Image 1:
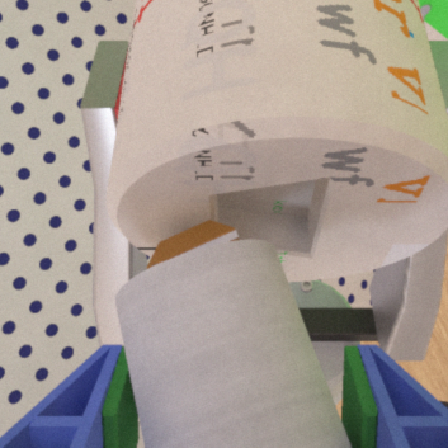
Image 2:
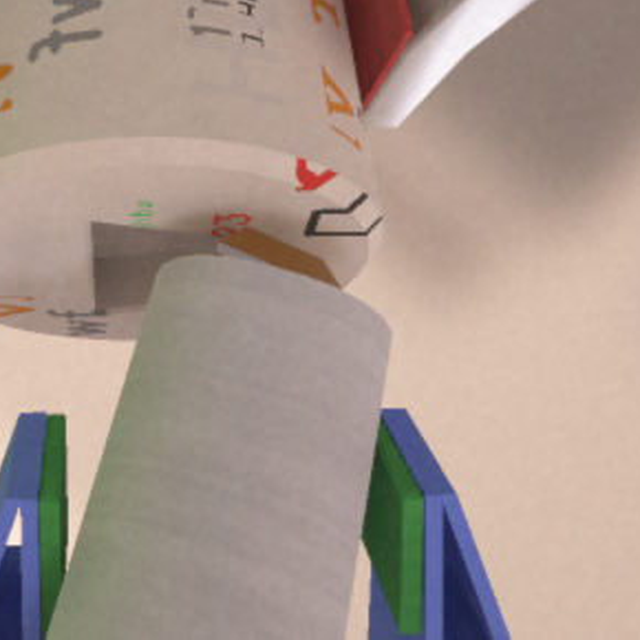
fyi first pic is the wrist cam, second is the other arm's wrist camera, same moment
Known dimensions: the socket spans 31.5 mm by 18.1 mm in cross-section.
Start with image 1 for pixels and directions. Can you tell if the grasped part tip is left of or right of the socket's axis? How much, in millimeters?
14 mm left

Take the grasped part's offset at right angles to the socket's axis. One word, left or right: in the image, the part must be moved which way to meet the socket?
right

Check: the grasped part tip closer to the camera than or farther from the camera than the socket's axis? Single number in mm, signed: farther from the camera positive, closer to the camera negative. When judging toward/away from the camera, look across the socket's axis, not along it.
6

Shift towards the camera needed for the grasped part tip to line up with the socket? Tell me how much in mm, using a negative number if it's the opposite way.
6

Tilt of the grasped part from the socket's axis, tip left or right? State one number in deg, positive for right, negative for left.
-18

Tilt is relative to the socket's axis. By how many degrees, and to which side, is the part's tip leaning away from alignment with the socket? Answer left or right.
18 degrees, left

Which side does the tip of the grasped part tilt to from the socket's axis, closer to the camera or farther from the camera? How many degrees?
0°

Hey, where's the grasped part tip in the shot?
[187, 245]

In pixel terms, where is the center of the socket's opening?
[267, 222]

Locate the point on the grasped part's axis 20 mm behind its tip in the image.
[220, 357]

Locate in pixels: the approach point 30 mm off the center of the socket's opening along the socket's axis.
[272, 416]

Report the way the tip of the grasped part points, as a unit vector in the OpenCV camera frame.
[-0.32, -0.78, 0.54]

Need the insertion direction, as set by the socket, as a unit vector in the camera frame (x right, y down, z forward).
[0.00, -0.81, 0.59]

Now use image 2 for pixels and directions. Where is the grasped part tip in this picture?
[278, 266]

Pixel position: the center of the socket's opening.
[162, 272]

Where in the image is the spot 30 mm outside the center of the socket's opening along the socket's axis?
[173, 524]

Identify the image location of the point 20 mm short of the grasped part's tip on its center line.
[242, 424]

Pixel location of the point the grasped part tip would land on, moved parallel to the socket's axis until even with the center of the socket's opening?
[277, 253]

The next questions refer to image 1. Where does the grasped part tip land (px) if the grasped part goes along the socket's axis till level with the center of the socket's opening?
[187, 236]

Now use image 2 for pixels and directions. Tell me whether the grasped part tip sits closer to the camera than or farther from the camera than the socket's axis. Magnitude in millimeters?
4 mm closer

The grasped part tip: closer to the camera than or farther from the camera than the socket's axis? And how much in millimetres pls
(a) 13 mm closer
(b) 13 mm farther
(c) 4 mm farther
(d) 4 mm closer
d
